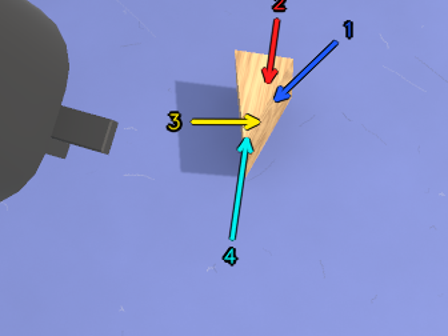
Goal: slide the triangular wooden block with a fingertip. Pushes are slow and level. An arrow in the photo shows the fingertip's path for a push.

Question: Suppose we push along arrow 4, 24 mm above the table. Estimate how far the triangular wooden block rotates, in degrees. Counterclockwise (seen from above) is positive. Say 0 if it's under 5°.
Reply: 0
